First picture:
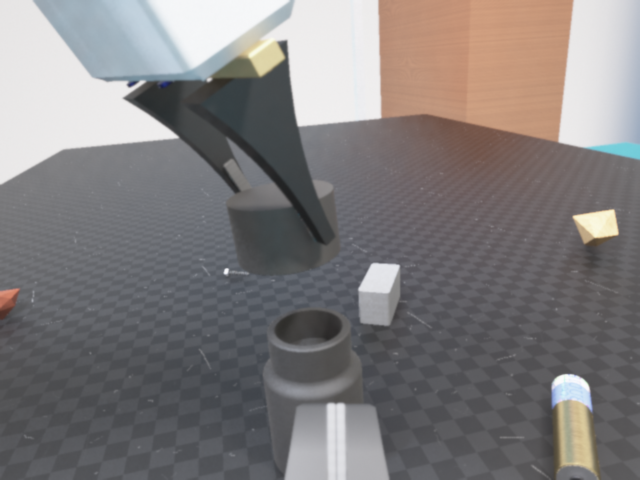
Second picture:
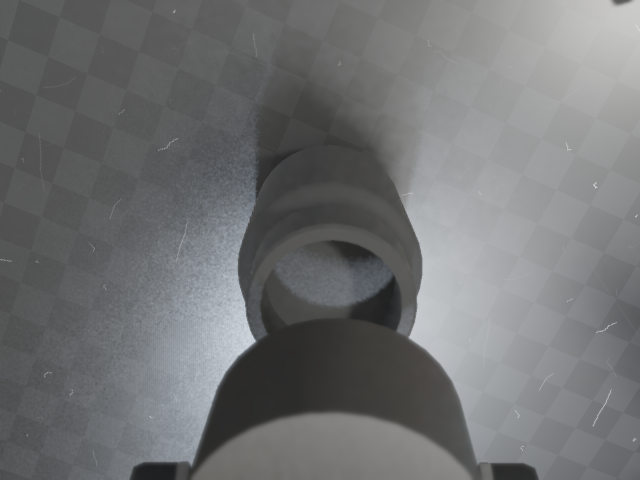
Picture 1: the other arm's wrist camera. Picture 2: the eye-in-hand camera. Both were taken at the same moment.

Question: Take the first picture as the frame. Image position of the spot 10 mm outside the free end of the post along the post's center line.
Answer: (306, 307)
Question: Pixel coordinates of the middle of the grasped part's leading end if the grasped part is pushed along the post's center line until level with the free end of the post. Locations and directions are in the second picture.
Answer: (333, 333)
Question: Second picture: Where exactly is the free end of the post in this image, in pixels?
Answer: (331, 307)
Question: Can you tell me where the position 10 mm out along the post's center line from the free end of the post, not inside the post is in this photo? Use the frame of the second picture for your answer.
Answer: (331, 326)
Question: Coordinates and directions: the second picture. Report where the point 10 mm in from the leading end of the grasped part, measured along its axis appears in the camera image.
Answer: (335, 468)
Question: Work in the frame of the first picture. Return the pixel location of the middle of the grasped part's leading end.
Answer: (289, 253)
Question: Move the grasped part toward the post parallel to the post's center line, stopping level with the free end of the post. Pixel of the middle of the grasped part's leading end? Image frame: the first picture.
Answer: (297, 332)
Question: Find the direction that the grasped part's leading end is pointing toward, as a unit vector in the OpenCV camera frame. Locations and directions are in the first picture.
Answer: [0.12, 0.92, 0.36]
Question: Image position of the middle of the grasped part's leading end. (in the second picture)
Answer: (336, 430)
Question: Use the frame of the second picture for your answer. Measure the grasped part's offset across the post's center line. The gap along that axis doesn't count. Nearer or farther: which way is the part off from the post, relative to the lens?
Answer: Farther
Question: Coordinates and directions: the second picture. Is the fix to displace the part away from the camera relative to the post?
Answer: No
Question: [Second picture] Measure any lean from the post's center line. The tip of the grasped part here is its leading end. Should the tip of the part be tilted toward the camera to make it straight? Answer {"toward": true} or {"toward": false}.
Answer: {"toward": false}
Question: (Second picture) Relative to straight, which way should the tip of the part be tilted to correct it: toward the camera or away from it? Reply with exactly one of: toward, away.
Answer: away
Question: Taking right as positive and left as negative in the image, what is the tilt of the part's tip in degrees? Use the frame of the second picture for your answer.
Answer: 2.2°
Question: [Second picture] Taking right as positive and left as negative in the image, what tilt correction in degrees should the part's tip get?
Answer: -2.2°
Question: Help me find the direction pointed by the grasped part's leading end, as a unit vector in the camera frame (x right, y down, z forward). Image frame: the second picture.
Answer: [0.04, -0.35, 0.93]
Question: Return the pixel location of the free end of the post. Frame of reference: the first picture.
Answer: (308, 326)
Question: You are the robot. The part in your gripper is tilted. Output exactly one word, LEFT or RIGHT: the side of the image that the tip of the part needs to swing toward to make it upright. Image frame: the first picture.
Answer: LEFT
